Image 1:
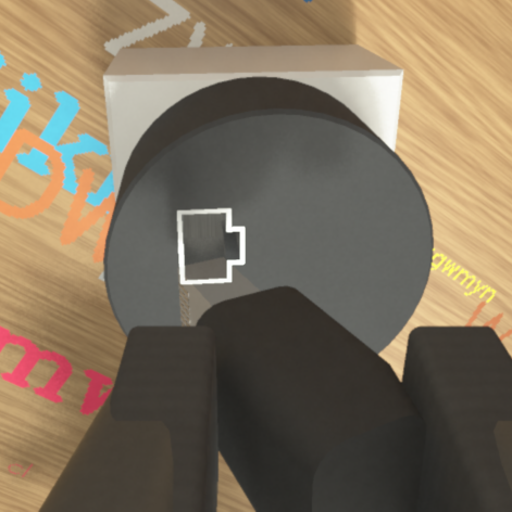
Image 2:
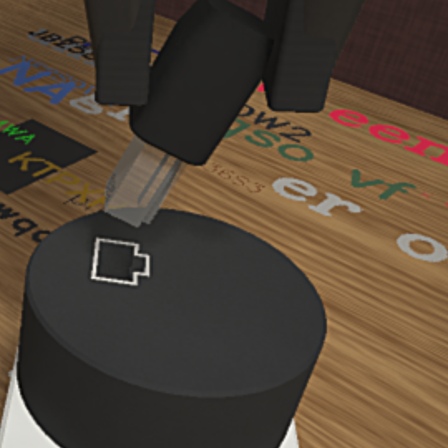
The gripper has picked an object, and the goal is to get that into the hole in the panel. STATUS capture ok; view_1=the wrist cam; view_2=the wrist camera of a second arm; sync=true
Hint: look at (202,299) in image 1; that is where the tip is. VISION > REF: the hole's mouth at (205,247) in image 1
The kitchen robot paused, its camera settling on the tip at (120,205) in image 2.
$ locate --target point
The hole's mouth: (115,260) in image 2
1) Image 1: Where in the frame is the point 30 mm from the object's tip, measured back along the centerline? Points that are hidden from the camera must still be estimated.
(322,438)
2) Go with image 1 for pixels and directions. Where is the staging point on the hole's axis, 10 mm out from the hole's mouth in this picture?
(207,280)
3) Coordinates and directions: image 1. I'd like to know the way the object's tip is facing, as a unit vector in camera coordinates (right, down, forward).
[-0.44, -0.27, 0.86]
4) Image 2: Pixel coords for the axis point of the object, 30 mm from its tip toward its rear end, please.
(214,56)
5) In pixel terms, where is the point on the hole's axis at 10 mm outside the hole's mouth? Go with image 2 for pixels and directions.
(123,216)
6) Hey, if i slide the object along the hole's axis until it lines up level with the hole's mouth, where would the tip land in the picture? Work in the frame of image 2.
(110,263)
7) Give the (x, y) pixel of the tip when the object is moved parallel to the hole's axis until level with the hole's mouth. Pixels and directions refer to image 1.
(199,253)
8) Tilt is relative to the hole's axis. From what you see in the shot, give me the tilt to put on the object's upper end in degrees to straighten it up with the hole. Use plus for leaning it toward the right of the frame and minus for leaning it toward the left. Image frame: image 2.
-20.1°
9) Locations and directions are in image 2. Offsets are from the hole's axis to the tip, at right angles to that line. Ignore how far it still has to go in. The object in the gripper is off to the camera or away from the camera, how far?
To the camera, 1.2 mm.
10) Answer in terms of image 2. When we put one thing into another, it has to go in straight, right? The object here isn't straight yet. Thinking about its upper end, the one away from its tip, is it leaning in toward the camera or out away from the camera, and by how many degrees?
Out away from the camera, 6.6 degrees.
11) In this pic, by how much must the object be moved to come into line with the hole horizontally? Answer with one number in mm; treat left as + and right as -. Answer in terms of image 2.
-0.8 mm
